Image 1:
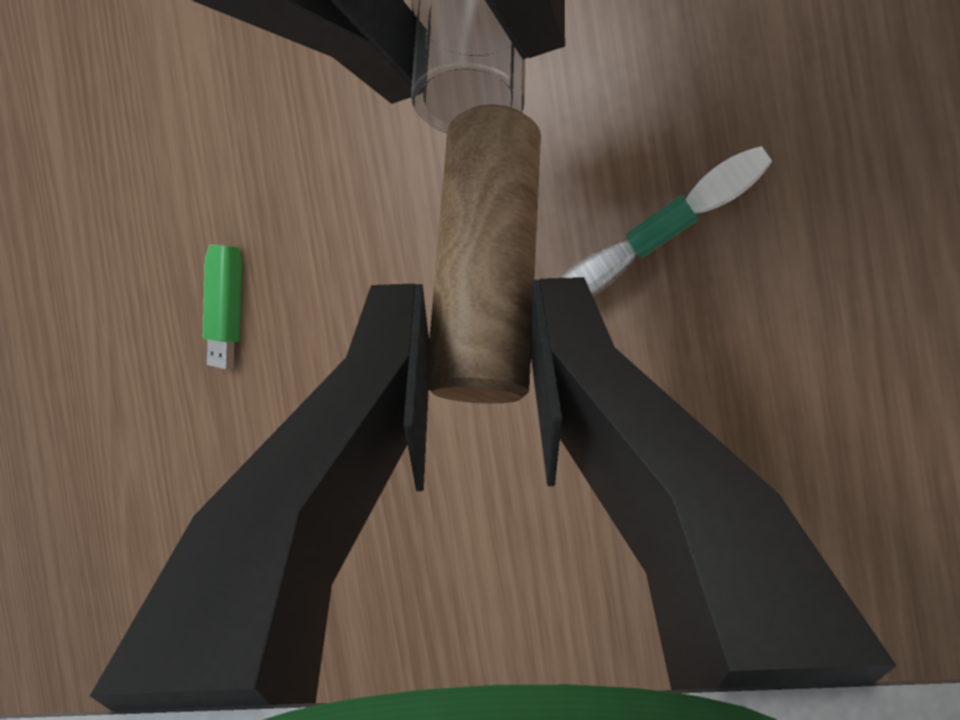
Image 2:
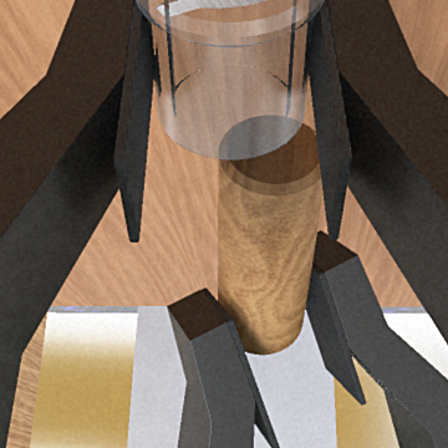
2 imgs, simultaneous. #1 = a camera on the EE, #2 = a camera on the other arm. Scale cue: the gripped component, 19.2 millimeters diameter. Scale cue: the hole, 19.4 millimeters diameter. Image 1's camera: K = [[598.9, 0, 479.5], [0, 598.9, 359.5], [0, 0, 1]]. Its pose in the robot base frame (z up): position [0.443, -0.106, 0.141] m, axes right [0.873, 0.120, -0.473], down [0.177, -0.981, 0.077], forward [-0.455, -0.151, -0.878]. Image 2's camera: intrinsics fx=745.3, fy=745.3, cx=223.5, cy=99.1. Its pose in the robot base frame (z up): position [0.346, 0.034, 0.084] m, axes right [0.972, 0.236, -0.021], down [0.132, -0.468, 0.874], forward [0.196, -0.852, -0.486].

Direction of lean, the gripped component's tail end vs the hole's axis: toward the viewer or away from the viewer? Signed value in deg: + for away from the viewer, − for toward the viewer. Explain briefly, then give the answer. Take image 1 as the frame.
If it were straight, the gripped component would be seen about 55° from end-on
It's seen about 56° from end-on
Its tail end leans 56 - 55 = 1° away from the viewer, so its tip points toward the viewer
Answer: 1
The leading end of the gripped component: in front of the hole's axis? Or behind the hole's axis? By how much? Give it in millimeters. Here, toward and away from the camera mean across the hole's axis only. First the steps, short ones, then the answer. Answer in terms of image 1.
Image 1: tip at (494, 130), hole at (467, 104)
Image 2: tip at (273, 147), hole at (231, 106)
Let g be the gap along the axis, d the offset away from image 1's camera, and s the offset to the right in image 1
s ≈ 5.8 mm
In image 1 it looks 4.5 mm out along the axis: 0.8 g + 0.6 d - 0.02 s = 4.5
In image 2 it looks 7.2 mm out along the axis: 0.72 g - 0.61 d - 0.34 s = 7.2
Solving: g = 9.0 mm, d = -4.4 mm
Answer: in front, 4.4 mm
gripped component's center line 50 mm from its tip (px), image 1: (478, 367)
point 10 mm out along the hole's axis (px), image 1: (465, 145)
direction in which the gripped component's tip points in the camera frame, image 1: [0.06, -0.97, 0.23]
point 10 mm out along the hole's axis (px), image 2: (231, 147)
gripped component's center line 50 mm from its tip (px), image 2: (261, 305)
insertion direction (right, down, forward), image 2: [-0.01, -0.73, -0.69]
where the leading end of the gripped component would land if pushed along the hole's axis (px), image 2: (275, 110)
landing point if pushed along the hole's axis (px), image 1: (495, 92)
